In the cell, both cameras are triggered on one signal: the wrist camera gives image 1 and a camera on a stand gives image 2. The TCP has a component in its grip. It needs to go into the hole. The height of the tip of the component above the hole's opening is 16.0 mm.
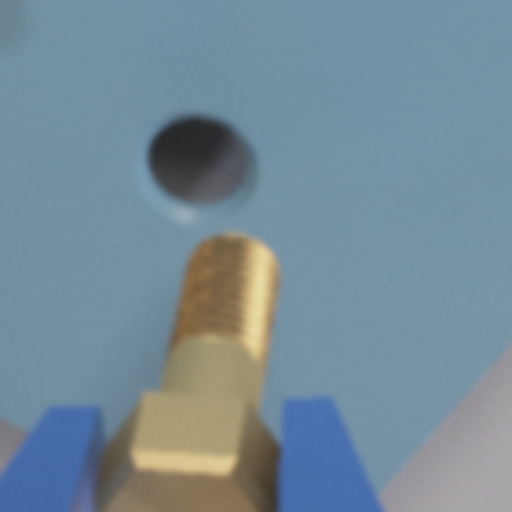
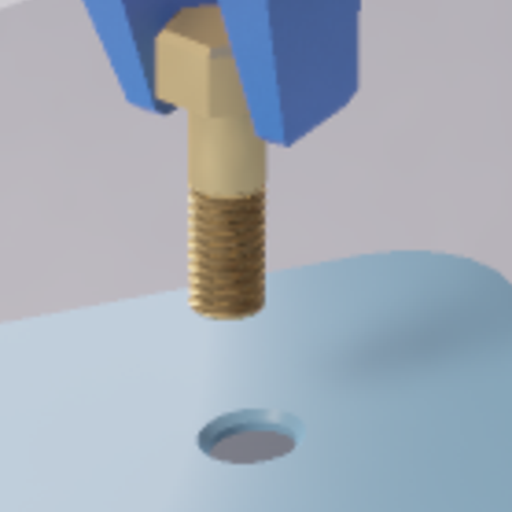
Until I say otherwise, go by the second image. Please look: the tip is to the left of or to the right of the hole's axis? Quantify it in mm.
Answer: left, 1.3 mm

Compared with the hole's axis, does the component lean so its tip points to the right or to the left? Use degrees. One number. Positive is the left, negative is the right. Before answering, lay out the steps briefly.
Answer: Tip at [227, 305]
30 mm back along its center line: [227, 88]
If it were straight, that would be at [203, 93]
The difference has a component of 24.9 px to the right
At about 8.19 px/mm, that's 24.9 / 8.19 = 3.0 mm
Its rear end leans asin(3.0 / 30) = 6° that way, so its tip points to the left
Answer: 6

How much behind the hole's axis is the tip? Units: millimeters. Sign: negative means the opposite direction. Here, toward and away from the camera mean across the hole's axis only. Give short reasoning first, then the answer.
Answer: The second image: tip at [227, 305], hole at [251, 435]
The first image: tip at [233, 269], hole at [195, 169]
Let g be the gap along the axis, d the offset away from the second image's camera, and s the offset to the right in the second image
s ≈ -1.3 mm
In the second image it looks 16.9 mm out along the axis: 0.86 g + 0.51 d = 16.9
In the first image it looks 5.9 mm across the axis (right is positive): 0.86 d - 0.52 s = 5.9
Solving: g = 16.0 mm, d = 6.1 mm
Answer: 6.1

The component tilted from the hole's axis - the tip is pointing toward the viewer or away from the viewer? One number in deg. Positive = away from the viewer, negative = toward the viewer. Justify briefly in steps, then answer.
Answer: Tip at [227, 305]
30 mm back along its center line: [227, 88]
If it were straight, that would be at [203, 93]
The difference has a component of 4.0 px away from the viewer
At about 3.41 px/mm, that's 4.0 / 3.41 = 1.2 mm
Its rear end leans asin(1.2 / 30) = 2° that way, so its tip points toward the viewer
Answer: -2

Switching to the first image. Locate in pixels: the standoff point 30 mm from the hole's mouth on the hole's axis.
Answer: [167, 311]

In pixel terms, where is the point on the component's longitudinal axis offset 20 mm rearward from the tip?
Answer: [210, 392]

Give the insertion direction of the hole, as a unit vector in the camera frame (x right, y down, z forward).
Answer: [0.01, -0.59, 0.80]

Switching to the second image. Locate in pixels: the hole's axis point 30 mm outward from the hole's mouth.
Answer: [228, 229]

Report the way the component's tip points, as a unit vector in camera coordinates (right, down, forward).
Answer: [-0.08, 0.90, 0.43]

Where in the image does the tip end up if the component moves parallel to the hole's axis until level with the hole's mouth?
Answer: [239, 413]

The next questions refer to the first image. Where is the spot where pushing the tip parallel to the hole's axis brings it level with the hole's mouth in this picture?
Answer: [244, 196]
